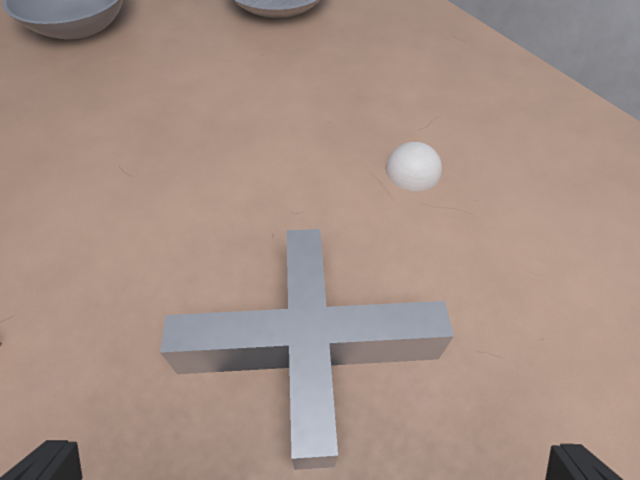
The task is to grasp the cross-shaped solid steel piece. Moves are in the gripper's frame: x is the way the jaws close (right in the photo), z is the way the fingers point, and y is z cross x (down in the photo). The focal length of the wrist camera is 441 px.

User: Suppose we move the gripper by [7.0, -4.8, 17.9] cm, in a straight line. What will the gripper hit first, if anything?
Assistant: Nothing

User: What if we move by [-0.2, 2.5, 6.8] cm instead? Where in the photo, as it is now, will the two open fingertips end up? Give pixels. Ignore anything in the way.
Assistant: [185, 376] and [434, 378]

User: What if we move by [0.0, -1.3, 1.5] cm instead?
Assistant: [110, 356] and [520, 360]
